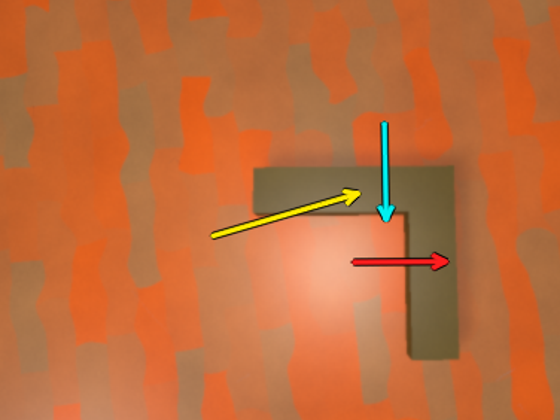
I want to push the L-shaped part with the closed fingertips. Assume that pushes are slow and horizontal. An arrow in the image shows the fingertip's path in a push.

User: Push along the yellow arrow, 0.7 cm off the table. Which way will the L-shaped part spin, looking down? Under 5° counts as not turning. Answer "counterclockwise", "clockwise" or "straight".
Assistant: clockwise
